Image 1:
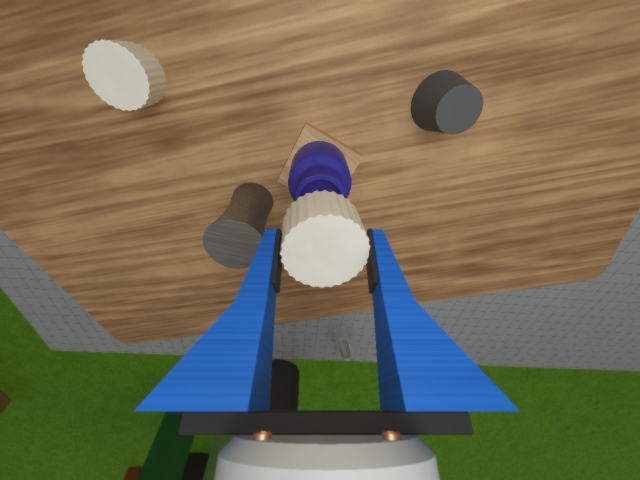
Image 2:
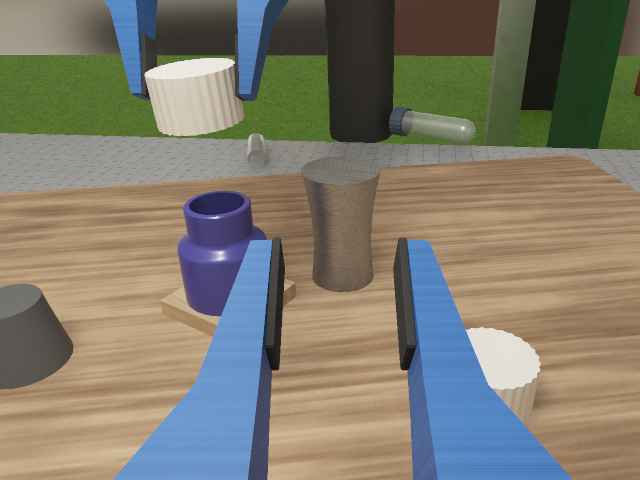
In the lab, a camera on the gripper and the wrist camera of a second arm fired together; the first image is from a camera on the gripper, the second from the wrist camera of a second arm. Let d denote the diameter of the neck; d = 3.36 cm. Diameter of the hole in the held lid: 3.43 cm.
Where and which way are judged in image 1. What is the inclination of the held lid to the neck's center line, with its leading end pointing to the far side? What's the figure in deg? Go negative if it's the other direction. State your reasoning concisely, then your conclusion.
If it were straight, the held lid would be seen about 33° from end-on
It's seen about 31° from end-on
Its back end leans 33 - 31 = 2° to the near side, so its leading end points to the far side
Final answer: 2

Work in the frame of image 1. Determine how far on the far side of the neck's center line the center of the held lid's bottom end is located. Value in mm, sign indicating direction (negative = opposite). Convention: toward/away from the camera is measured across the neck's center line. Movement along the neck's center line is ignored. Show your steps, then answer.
Image 1: leading end at (321, 225), neck at (320, 199)
Image 2: leading end at (201, 121), neck at (217, 203)
Let g be the gap along the axis, d the offset away from image 1's camera, and s the offset to the right in image 1
s ≈ -0.2 mm
In image 1 it looks 13.4 mm out along the axis: 0.46 g + 0.89 d = 13.4
In image 2 it looks 37.2 mm out along the axis: 0.92 g + 0.38 d + 0.1 s = 37.2
Solving: g = 43.5 mm, d = -7.4 mm
Final answer: -7.4

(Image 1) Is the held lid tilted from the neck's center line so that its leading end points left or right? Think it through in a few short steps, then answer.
Leading end at (321, 225)
20 mm back along its center line: (325, 249)
If it were straight, that would be at (322, 250)
The difference has a component of 2.7 px right
At about 2.27 px/mm, that's 2.7 / 2.27 = 1.2 mm
Its back end leans asin(1.2 / 20) = 3° that way, so its leading end points left
Final answer: Left

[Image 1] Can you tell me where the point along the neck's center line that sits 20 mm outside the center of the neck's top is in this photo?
(321, 214)

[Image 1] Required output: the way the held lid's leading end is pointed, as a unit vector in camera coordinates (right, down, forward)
[-0.08, -0.53, 0.84]

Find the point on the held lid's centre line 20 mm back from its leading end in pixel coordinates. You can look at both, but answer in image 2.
(192, 76)

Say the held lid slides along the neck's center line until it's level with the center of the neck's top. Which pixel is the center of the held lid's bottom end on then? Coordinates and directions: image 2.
(214, 209)

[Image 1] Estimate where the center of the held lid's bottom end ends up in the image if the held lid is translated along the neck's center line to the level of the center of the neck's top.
(319, 189)

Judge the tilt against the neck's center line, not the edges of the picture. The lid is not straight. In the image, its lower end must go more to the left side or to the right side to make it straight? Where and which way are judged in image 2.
left

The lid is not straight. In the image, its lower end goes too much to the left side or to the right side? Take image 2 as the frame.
right
